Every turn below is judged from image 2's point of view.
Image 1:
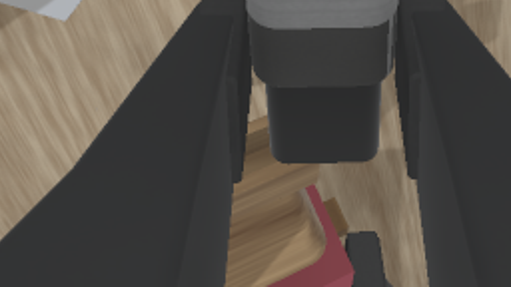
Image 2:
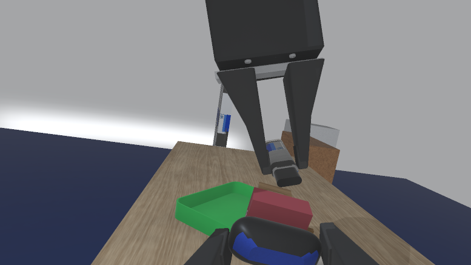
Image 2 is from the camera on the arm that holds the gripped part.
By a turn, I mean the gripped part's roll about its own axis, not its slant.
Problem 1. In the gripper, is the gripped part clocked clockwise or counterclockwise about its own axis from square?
clockwise

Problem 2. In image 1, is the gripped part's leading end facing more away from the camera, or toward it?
toward
